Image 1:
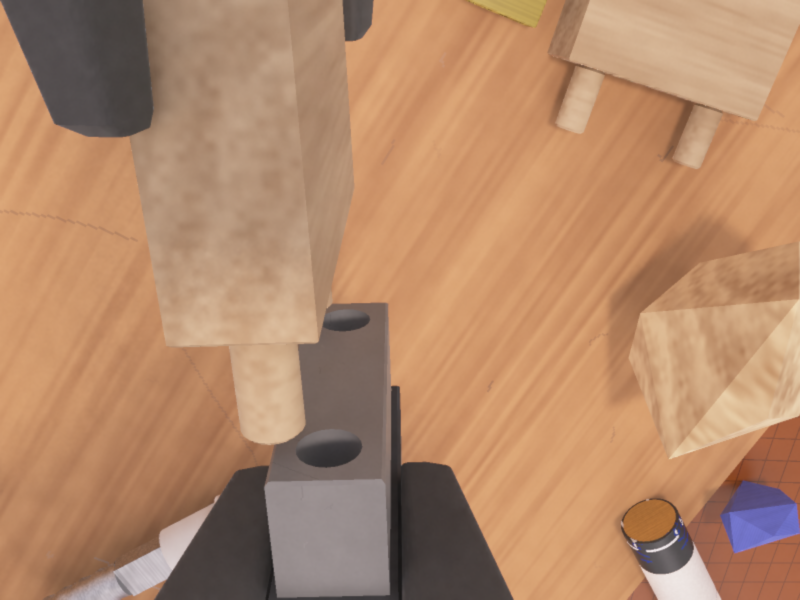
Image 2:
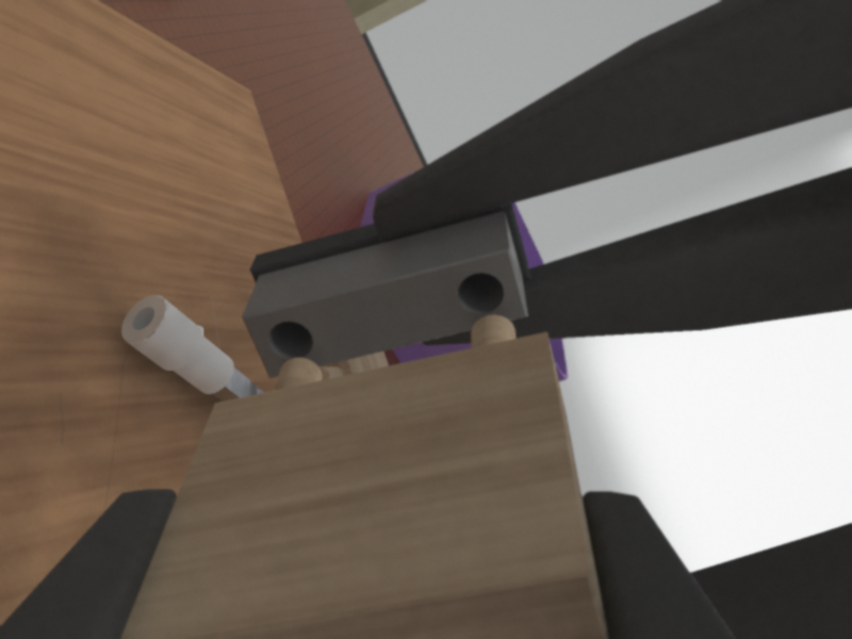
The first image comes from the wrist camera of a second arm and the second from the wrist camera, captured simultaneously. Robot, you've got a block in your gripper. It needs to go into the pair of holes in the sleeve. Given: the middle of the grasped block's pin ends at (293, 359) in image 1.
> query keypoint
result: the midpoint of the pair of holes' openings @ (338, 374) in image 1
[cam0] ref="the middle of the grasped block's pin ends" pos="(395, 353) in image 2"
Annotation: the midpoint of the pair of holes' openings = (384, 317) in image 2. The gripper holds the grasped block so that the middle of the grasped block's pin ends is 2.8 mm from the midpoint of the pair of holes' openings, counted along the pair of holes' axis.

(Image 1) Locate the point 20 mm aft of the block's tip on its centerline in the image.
(278, 216)
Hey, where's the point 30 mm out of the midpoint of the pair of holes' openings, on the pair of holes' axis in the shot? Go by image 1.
(323, 158)
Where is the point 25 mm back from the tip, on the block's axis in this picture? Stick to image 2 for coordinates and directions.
(385, 444)
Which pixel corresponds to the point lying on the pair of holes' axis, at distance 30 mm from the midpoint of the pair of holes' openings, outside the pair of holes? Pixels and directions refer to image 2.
(370, 420)
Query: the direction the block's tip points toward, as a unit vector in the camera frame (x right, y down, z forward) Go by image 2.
[0.03, -0.50, 0.86]
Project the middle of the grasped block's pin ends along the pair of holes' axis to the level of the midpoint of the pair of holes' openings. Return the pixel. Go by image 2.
(396, 344)
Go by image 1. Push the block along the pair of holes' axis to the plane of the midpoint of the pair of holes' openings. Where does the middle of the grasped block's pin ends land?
(295, 377)
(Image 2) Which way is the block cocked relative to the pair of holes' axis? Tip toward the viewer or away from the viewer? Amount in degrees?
0.9 deg toward
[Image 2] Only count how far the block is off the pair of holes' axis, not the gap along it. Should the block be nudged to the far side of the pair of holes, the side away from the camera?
No
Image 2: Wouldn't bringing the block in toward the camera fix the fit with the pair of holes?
Yes
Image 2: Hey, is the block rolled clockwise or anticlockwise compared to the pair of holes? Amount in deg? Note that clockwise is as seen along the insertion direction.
1.2 deg clockwise
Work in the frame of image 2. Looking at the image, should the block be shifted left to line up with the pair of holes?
Yes
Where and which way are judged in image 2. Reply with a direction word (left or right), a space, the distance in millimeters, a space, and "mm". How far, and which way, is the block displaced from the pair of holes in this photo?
right 2.7 mm
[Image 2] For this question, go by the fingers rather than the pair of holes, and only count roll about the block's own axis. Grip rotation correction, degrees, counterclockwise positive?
-14.5°
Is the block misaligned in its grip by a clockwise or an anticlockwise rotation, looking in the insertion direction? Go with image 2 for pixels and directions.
Anticlockwise
